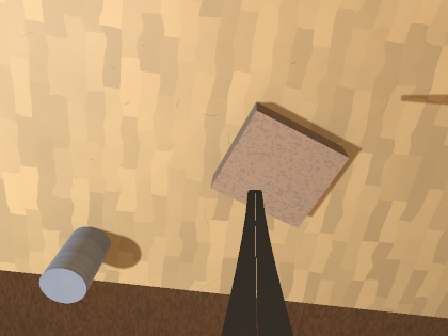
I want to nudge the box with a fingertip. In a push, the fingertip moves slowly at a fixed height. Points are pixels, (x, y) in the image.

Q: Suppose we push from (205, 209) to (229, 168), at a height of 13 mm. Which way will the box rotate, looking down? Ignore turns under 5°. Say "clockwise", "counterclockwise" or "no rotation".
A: clockwise
